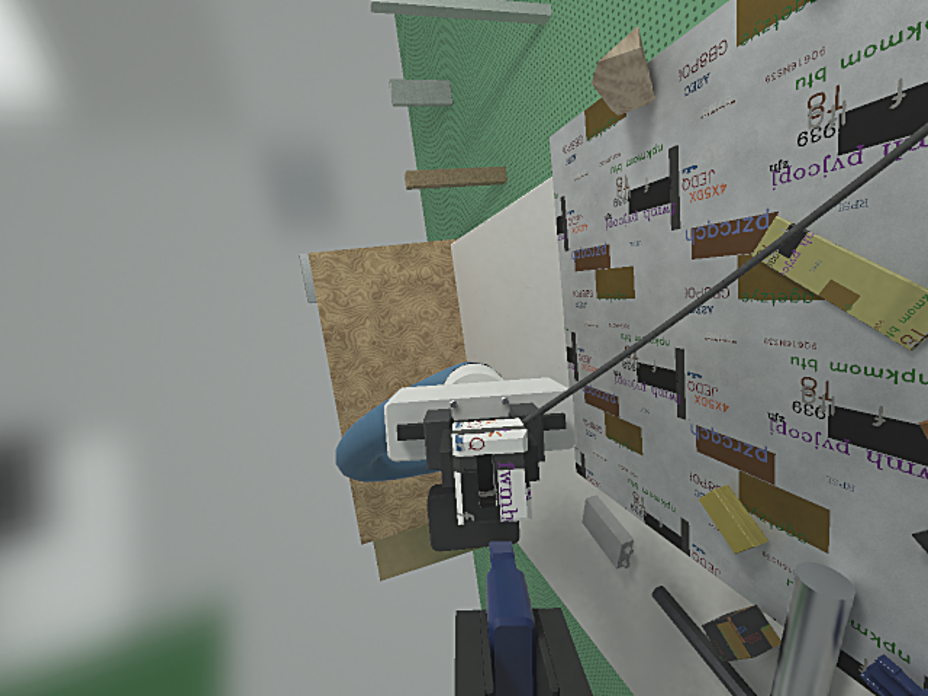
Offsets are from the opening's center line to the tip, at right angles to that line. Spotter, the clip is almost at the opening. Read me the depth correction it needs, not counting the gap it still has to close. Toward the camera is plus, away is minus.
+5.6 mm
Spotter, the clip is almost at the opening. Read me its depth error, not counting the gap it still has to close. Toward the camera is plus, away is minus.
-5.6 mm
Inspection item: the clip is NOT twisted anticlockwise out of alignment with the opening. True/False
True
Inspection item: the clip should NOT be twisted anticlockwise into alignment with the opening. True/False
False
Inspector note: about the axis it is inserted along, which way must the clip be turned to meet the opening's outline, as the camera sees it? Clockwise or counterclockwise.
counterclockwise
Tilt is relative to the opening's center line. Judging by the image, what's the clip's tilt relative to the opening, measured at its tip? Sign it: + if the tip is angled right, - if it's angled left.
2°
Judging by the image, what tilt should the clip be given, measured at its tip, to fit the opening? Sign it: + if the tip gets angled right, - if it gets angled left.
-2°
